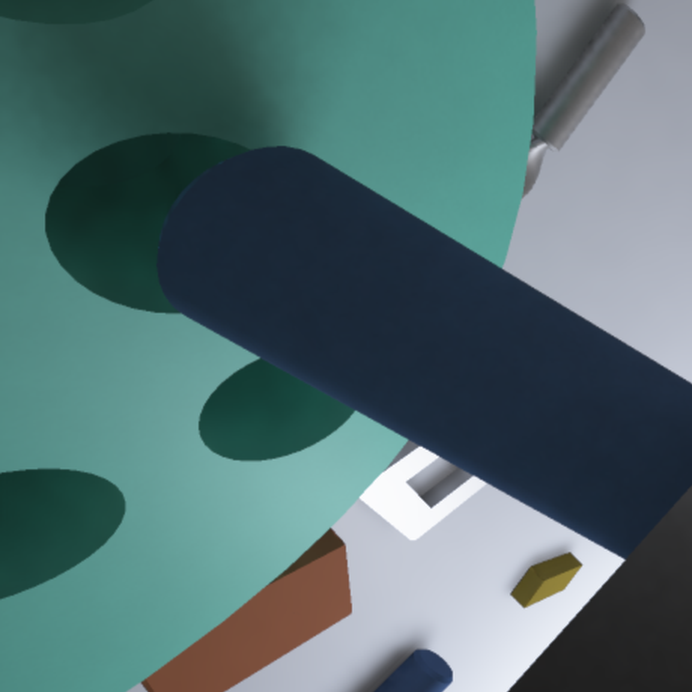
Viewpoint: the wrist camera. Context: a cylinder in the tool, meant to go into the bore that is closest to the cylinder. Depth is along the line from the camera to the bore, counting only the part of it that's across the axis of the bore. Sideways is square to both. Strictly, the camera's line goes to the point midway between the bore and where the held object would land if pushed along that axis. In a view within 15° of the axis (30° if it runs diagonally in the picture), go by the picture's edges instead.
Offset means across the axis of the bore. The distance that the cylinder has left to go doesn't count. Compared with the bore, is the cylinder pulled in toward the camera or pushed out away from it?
Pulled in
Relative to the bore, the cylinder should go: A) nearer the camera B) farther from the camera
B
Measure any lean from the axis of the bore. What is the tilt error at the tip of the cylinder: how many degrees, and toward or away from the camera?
14° toward the camera
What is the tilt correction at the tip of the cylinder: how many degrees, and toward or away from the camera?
14° away from the camera
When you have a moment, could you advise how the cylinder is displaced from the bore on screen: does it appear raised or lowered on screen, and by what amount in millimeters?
Raised, 4.2 mm
